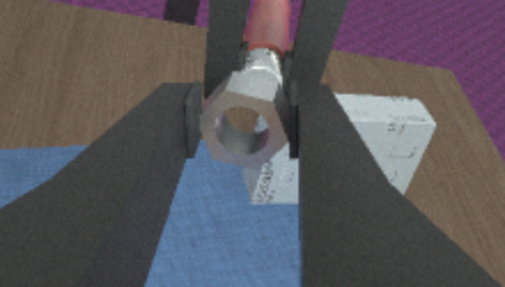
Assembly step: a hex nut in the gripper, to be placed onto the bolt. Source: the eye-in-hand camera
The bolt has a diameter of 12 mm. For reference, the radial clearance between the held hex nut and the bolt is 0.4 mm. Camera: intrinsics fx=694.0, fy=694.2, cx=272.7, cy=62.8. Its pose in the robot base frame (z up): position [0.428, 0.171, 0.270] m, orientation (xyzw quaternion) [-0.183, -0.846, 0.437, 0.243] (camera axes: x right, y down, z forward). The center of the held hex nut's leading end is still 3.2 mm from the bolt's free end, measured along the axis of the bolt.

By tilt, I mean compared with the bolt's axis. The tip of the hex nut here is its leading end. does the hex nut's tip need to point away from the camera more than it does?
yes

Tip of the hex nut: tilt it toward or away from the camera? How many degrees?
Away, 11.0°

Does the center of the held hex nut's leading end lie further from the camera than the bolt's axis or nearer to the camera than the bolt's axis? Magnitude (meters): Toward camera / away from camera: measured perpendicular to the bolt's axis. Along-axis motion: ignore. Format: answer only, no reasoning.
Further, 0.005 m
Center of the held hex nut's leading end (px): (249, 109)
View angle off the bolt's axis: 17.8°
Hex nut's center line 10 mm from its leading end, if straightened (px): (247, 124)
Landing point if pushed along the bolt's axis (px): (250, 105)
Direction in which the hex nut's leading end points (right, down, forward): [0.15, -0.43, 0.89]

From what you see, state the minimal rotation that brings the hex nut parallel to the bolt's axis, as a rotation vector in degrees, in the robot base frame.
[8, -8, 4]

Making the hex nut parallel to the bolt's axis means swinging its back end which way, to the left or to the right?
Right

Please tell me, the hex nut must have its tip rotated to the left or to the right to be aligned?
To the left.
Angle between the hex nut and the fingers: 12.1°

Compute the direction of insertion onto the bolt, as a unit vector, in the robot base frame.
[-0.60, -0.76, -0.25]

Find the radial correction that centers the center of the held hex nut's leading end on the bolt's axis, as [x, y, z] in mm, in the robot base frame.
[-1.4, -0.4, 4.5]
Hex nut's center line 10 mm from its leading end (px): (242, 130)
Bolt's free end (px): (259, 89)
